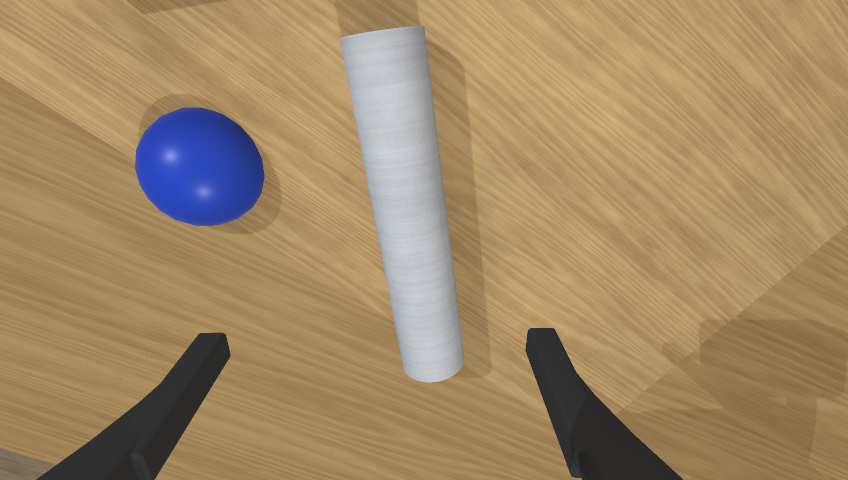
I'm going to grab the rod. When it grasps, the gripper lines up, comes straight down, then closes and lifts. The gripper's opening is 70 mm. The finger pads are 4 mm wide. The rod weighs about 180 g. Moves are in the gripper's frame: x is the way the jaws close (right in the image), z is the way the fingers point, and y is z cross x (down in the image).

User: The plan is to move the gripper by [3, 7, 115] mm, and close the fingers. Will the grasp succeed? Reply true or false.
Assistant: false
